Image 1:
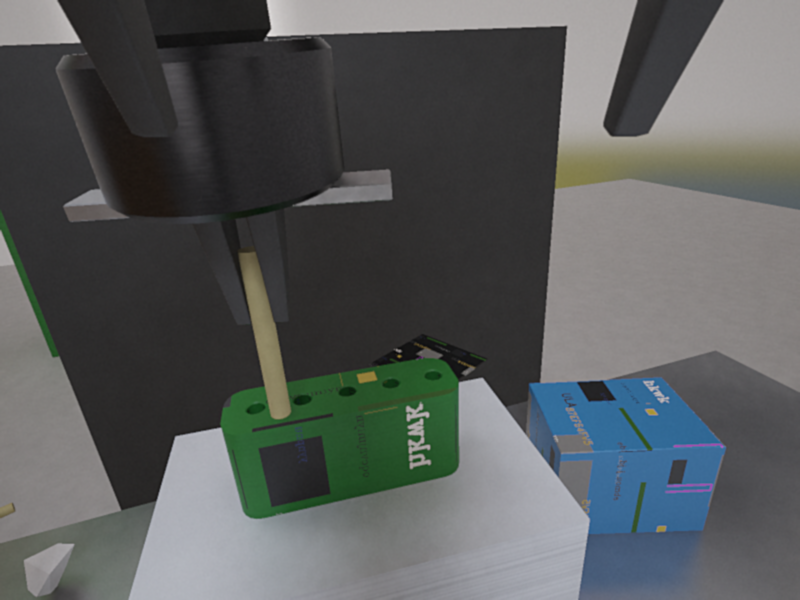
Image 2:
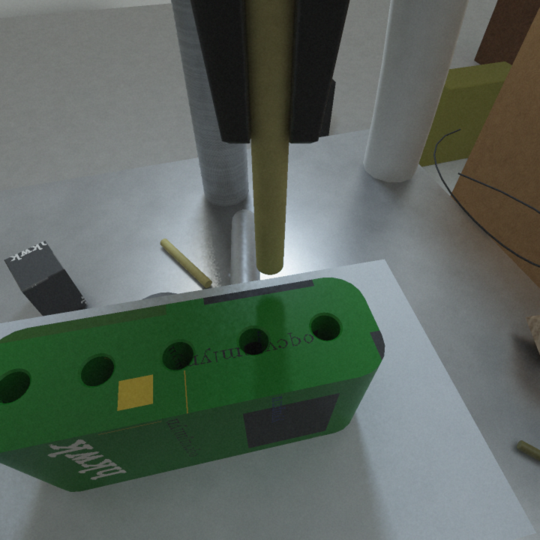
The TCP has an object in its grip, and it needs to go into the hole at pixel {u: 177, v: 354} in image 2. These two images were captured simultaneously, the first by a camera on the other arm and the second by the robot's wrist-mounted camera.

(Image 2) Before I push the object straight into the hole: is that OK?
No. Move the object 31 mm to the left and 20 mm nearer to the camera. Then guide it straight in.
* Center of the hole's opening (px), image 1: (347, 390)
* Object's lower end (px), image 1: (280, 412)
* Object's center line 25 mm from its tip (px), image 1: (271, 363)
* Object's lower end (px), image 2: (270, 264)
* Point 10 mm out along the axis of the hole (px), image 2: (170, 337)
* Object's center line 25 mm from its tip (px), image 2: (270, 202)
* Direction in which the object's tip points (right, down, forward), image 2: [0.00, 0.64, 0.77]
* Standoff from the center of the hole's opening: 9 mm
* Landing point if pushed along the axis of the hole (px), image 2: (270, 281)
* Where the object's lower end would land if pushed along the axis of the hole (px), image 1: (284, 428)
